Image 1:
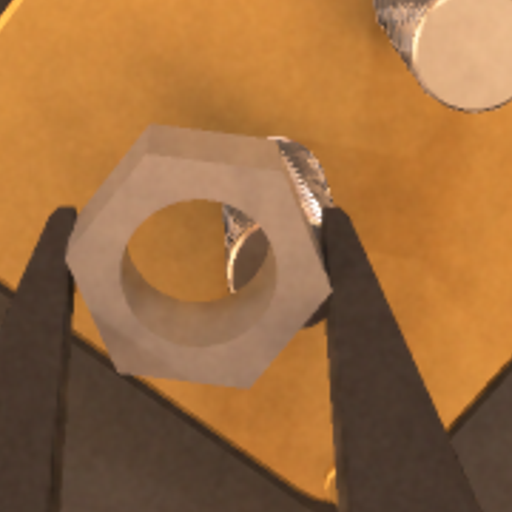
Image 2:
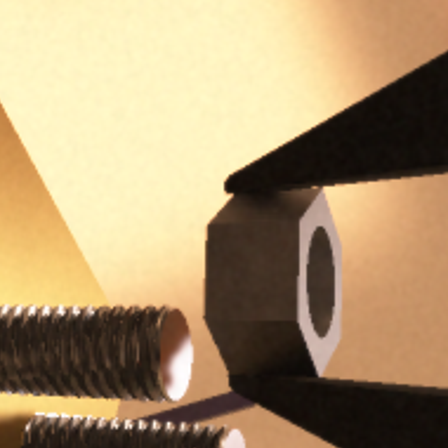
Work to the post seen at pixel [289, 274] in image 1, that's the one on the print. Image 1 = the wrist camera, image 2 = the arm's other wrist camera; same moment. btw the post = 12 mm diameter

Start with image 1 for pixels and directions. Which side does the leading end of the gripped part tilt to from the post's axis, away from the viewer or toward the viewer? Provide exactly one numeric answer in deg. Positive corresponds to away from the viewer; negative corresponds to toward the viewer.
0
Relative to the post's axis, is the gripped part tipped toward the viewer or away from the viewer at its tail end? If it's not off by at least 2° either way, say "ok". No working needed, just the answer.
ok
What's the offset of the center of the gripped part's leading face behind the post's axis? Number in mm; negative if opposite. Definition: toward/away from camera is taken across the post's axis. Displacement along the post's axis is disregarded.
-6.4
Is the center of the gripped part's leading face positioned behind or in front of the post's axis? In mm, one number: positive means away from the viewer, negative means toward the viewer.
-6.4
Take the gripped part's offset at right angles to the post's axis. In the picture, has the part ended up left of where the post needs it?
Yes
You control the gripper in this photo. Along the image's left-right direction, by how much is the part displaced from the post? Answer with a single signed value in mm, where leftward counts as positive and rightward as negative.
+7.9 mm
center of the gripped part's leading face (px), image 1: (198, 234)
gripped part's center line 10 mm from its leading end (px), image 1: (198, 273)
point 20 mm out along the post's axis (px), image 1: (305, 363)
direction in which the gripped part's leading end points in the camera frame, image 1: [0.00, -0.26, 0.97]
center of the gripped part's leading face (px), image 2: (230, 282)
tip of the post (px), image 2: (176, 354)
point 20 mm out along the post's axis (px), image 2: (360, 359)
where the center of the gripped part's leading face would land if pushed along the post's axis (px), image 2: (191, 283)
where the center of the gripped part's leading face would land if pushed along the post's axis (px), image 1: (198, 217)
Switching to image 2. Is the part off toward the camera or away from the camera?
away from the camera
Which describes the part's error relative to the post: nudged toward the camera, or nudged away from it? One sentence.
It's nudged away from the camera.
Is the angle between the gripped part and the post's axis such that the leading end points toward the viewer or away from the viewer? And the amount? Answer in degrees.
0°
